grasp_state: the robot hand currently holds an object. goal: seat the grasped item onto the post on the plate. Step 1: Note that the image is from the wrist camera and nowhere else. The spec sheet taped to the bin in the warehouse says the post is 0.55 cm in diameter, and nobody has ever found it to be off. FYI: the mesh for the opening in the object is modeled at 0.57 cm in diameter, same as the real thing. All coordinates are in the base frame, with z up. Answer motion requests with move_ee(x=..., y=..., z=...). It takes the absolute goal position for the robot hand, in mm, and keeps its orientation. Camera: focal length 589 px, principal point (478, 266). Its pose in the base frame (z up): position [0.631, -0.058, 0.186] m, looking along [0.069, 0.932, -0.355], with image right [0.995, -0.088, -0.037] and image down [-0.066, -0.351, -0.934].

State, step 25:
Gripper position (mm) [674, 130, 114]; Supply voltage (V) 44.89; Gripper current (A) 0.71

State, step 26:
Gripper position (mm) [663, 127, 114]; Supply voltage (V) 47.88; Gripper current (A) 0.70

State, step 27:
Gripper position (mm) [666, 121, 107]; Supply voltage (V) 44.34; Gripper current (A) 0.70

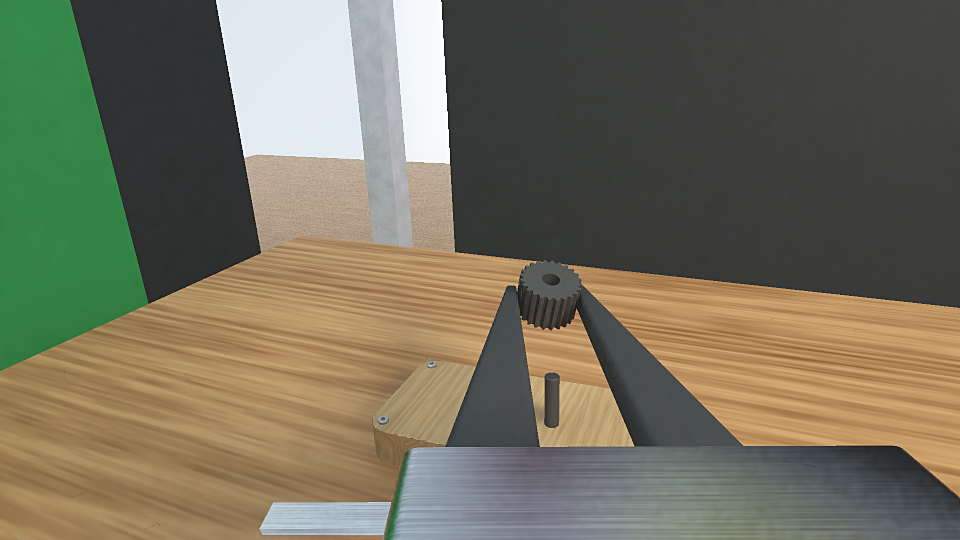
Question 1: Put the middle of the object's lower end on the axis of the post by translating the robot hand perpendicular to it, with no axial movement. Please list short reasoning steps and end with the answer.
Now at [666, 121, 107]
Move by [4, 7, 0]
x: 666 + 4 = 670
y: 121 + 7 = 128
z: 107 + 0 = 107
Answer: move_ee(x=670, y=128, z=107)
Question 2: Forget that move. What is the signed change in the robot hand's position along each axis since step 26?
[3, -6, -7]
